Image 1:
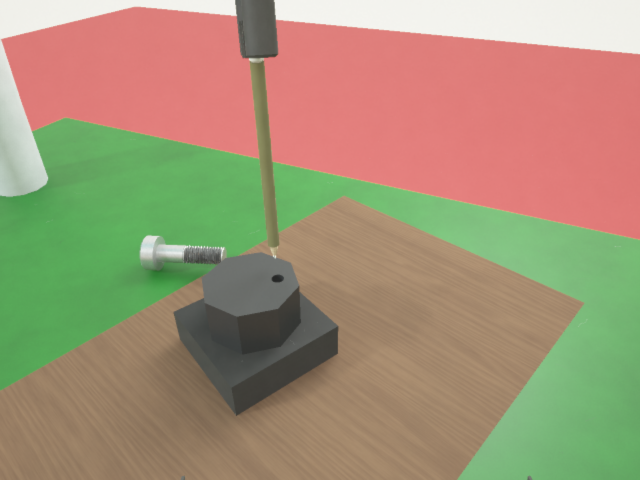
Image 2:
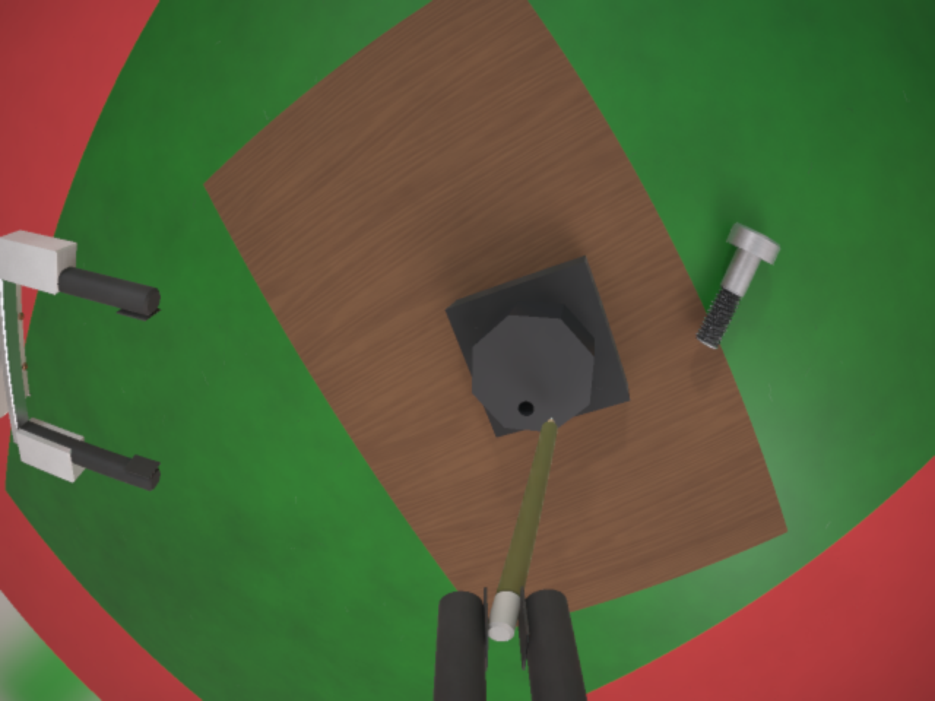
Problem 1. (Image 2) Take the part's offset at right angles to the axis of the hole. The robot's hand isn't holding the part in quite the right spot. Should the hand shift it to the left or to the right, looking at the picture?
It should shift it to the left.
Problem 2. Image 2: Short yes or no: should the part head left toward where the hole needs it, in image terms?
Yes
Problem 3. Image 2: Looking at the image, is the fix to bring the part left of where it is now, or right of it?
The fix is to bring it left.
